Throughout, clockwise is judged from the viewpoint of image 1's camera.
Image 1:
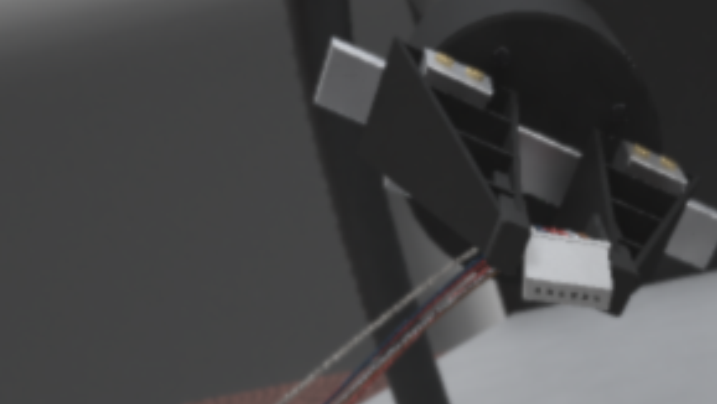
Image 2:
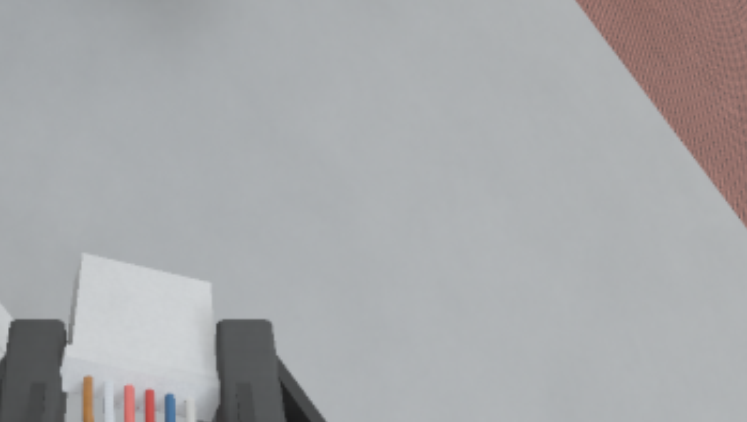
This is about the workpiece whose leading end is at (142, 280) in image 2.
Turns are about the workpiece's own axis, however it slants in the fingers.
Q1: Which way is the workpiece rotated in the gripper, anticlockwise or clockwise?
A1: Anticlockwise
